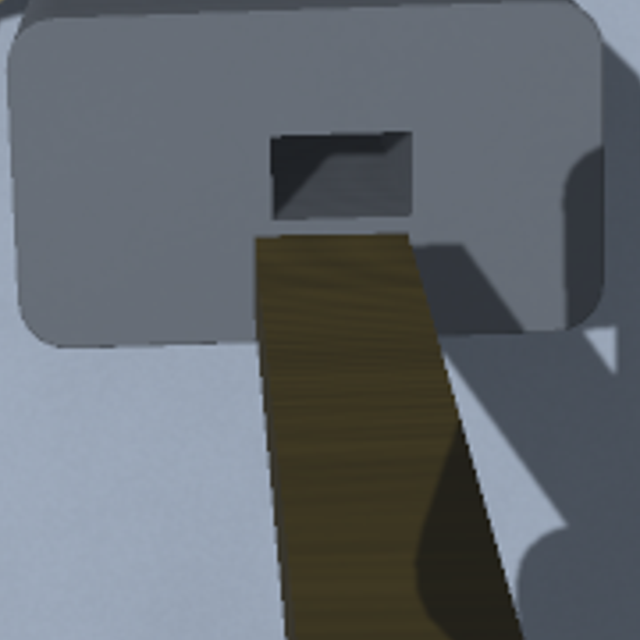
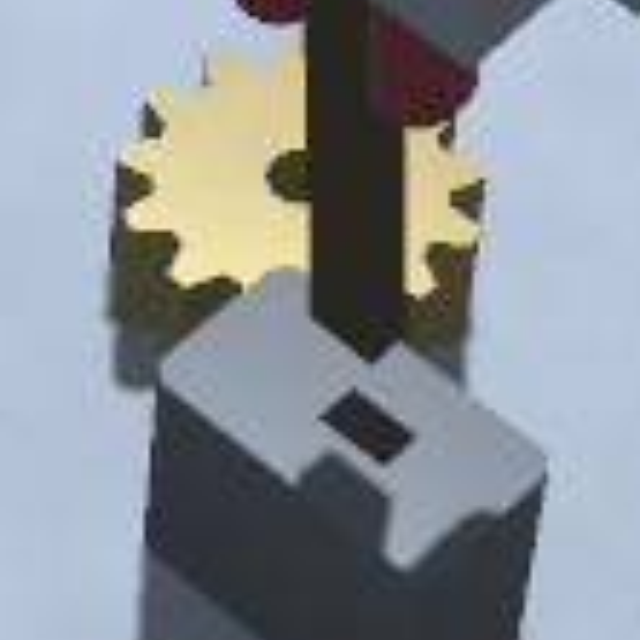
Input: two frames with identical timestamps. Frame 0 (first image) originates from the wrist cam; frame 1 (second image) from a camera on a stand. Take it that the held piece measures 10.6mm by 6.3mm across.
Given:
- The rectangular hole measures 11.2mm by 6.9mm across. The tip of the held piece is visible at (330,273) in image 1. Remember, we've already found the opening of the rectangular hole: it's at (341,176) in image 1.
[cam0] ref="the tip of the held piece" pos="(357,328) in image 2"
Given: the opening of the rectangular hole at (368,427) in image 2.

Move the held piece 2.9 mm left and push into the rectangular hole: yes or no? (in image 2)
No. That move goes the wrong way. Tilt the held piece's tail end 4° right and 6° away from the camera, pivoting on its leading end. Shift the held piece 2.9 mm right. Then push it straight in.
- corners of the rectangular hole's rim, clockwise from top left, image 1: (269,136), (411,131), (412,215), (272,220)
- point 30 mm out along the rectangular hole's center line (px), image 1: (383,305)
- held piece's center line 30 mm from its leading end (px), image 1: (375,515)
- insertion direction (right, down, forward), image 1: [0.00, -0.17, 0.99]
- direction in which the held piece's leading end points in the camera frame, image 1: [-0.01, -0.29, 0.96]
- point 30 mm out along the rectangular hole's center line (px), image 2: (388,277)
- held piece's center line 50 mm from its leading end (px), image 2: (356,91)
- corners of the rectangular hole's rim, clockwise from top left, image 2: (317,417), (353,387), (419,437), (383,468)
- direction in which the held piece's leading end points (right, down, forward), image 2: [0.06, 0.64, 0.76]
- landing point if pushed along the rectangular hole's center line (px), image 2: (345,422)
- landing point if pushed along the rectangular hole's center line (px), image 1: (310,195)
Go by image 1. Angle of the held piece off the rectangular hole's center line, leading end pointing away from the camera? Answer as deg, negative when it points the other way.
-7
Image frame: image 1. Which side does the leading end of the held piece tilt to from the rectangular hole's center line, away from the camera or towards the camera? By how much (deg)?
towards, 7°
